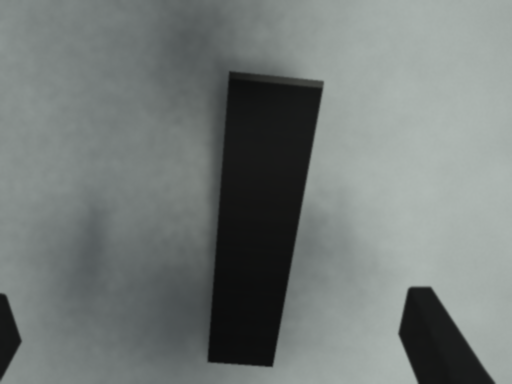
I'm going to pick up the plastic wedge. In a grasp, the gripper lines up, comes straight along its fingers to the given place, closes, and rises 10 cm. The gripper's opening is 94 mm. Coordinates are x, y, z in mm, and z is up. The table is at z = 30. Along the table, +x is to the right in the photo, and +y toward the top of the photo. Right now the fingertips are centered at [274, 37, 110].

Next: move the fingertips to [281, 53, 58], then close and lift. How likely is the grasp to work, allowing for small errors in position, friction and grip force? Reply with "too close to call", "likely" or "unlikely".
too close to call
